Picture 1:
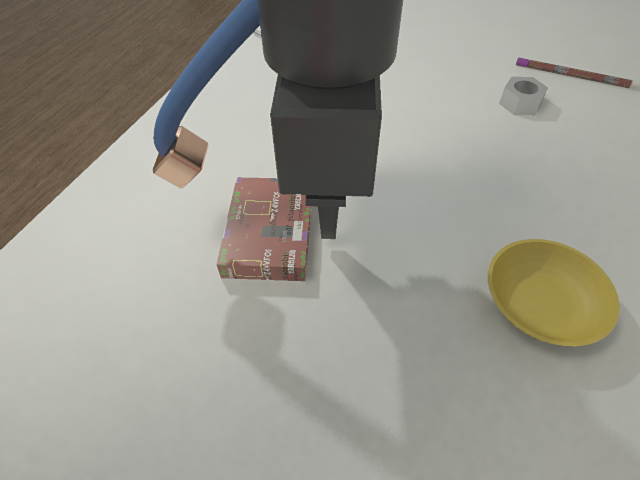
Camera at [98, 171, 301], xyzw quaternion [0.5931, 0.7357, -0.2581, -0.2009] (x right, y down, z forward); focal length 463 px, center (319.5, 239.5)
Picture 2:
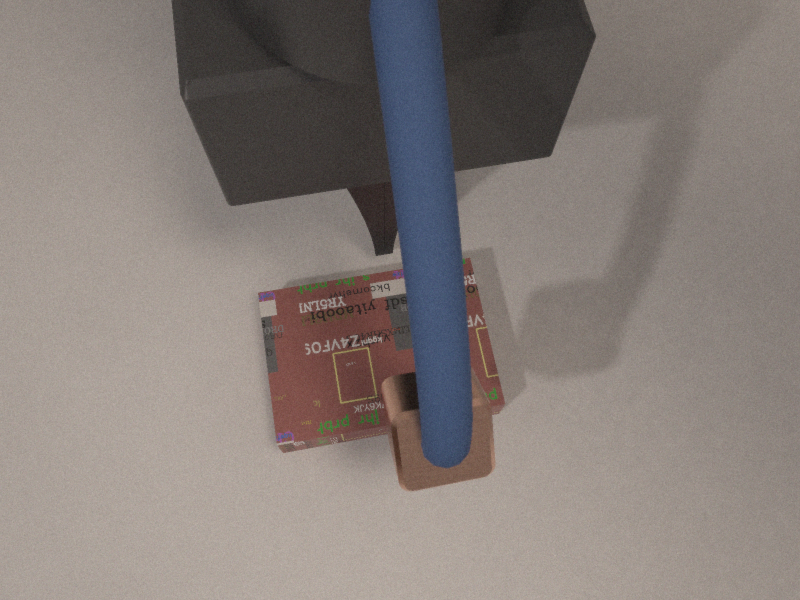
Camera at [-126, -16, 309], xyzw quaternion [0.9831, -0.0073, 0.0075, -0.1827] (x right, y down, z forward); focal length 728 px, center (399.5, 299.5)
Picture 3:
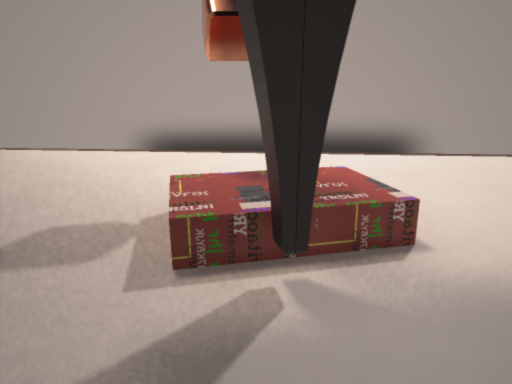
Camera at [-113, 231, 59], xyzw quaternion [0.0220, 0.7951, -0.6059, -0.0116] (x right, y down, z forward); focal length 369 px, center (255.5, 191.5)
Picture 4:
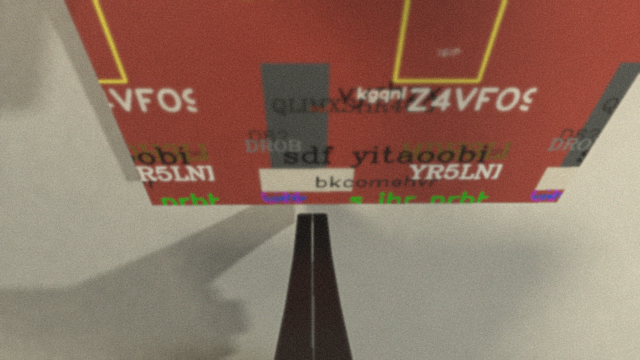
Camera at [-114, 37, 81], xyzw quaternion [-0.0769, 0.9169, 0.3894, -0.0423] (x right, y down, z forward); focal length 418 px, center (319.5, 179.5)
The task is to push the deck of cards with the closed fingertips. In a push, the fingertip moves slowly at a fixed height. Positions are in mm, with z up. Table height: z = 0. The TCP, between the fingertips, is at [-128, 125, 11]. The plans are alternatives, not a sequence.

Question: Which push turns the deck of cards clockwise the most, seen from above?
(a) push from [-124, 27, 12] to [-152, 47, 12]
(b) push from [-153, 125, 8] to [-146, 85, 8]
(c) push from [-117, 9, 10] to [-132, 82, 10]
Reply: (a)

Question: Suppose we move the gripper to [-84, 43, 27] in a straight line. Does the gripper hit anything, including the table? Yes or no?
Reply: Yes

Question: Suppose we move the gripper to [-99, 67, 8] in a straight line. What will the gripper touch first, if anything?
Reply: The deck of cards

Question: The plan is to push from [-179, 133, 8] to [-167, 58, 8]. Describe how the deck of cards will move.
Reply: It slides, and turns counterclockwise by about 40° (seen from above).

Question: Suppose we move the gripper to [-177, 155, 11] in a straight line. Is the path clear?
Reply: Yes

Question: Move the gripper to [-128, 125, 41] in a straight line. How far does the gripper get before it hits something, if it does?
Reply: All the way

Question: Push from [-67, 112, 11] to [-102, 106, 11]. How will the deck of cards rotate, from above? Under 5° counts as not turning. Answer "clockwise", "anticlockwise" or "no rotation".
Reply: anticlockwise

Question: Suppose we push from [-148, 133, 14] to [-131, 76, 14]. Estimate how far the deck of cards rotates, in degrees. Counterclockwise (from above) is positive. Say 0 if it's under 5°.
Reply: 0

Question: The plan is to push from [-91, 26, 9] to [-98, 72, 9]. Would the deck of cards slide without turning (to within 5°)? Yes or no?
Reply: No

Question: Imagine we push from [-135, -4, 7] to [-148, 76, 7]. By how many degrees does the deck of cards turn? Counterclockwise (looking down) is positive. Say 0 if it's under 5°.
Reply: -28

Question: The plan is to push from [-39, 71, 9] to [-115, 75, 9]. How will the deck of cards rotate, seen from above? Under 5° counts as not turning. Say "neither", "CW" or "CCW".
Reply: neither

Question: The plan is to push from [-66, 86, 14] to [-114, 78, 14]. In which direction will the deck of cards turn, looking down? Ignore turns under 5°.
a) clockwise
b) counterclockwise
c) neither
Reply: c

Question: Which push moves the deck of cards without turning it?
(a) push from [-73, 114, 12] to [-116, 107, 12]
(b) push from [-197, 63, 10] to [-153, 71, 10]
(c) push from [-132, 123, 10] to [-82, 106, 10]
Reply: (b)
